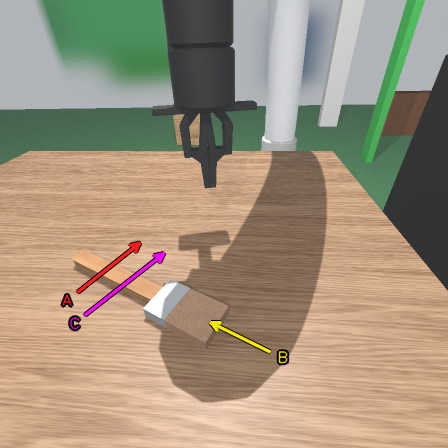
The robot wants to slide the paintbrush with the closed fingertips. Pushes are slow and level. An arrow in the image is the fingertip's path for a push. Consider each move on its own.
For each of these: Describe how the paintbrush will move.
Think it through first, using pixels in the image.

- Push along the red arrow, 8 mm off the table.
Center of mass: (151, 293)
Path: (78, 291) to (139, 243)
Looking along the push, its line passes 70 mm left of the center of mass.
Pushing on the left turns it clockwise.
Answer: It slides, and turns clockwise by about 35° (seen from above).

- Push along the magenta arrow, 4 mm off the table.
Center of mass: (151, 293)
Path: (85, 314) to (163, 253)
Looking along the push, its line passes 37 mm left of the center of mass.
Pushing on the left turns it clockwise.
Answer: It slides, and turns clockwise by about 40° (seen from above).
